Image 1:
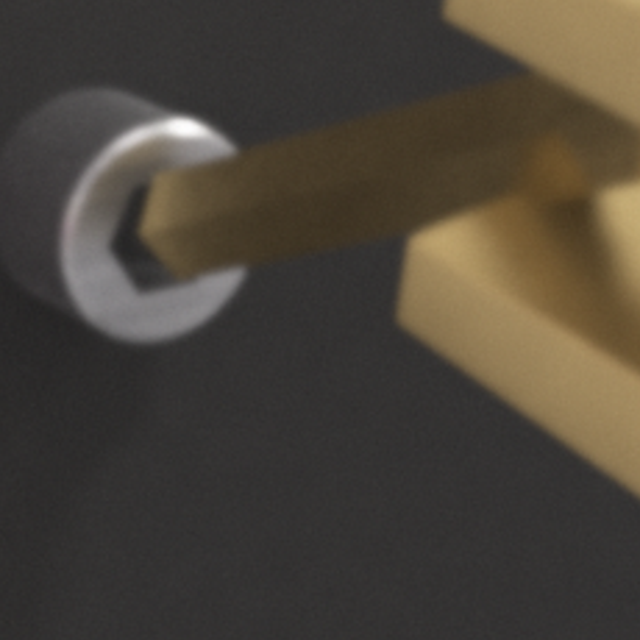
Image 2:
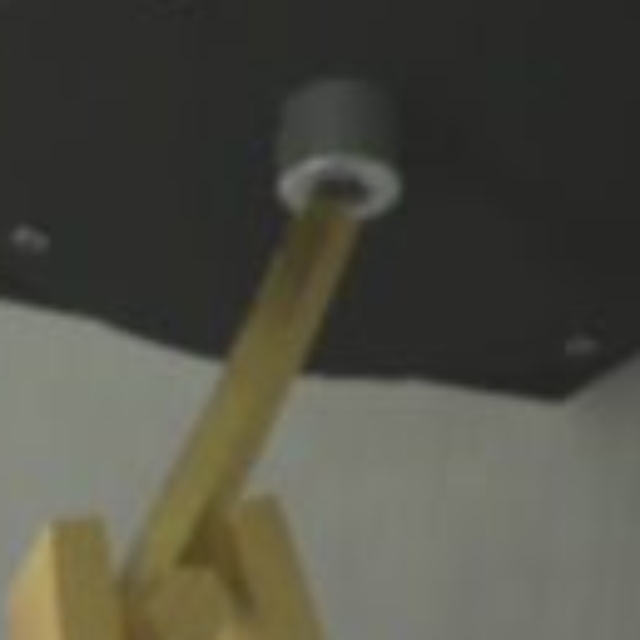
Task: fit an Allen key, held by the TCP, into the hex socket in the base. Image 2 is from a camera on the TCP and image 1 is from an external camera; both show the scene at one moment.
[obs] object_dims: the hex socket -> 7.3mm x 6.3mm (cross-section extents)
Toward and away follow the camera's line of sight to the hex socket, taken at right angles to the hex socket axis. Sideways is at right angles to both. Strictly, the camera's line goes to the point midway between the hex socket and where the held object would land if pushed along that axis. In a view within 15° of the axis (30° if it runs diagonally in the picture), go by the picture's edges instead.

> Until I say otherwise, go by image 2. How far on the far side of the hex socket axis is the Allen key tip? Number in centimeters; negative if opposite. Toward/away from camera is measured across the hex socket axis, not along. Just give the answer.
-0.07
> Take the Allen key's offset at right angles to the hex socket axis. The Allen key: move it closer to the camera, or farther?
Farther
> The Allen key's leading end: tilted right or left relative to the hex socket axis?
right
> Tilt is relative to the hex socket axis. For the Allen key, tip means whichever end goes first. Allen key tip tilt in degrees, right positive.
19.0
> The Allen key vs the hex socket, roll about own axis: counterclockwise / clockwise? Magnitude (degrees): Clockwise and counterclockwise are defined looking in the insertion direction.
0.0°
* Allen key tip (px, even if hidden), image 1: (191, 223)
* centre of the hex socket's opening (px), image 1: (165, 235)
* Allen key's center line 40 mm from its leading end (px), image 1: (593, 125)
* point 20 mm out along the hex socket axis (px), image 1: (364, 331)
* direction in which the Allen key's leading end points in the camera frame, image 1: [-0.43, 0.07, 0.90]
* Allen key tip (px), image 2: (329, 214)
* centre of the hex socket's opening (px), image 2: (340, 193)
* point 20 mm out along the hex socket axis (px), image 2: (335, 384)
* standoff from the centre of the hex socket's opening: 0.27 cm
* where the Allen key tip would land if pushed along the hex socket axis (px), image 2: (329, 189)
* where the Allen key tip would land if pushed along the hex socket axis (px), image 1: (166, 211)
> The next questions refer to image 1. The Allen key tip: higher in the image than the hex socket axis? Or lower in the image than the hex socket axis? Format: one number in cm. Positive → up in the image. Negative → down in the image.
0.12
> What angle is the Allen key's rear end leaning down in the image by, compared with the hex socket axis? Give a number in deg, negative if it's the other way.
-16.8
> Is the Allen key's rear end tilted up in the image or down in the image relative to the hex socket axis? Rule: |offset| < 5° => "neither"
up
